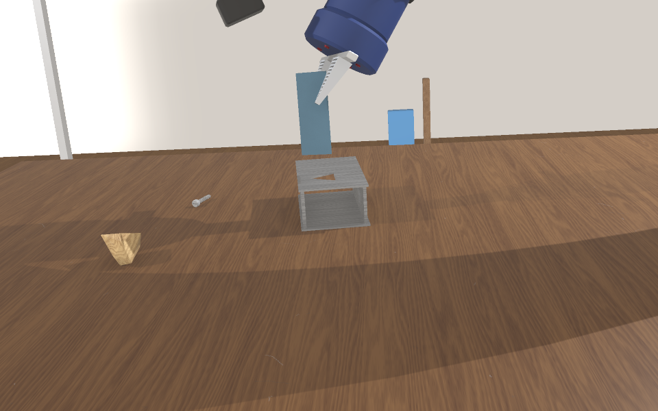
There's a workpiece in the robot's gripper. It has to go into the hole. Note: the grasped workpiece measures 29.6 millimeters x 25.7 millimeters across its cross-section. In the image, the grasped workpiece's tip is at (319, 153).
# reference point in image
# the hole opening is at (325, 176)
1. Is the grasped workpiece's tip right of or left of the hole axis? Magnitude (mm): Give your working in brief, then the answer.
Bottom at (319, 153), hole at (325, 176)
Gap along the axis ≈ 23.2 mm
Pushed straight in, it lands at (321, 177)
Its miss has a component of 4.3 px left
Scale that way ≈ 1.05 px/mm
Offset = 4.3 / 1.05 = 4.1 mm
Answer: left, 4.1 mm

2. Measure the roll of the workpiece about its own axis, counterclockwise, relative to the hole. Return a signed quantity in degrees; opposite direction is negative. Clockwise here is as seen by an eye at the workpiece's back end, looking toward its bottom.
+8

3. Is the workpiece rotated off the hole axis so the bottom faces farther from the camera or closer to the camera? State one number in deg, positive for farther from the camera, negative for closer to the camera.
-7

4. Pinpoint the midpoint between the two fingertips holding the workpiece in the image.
(313, 103)

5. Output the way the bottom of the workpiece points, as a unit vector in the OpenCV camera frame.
[0.07, 0.98, 0.17]

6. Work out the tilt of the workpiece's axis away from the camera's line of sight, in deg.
84°

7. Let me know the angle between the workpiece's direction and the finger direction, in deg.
33°

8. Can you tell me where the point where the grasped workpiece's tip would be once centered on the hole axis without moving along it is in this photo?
(324, 153)
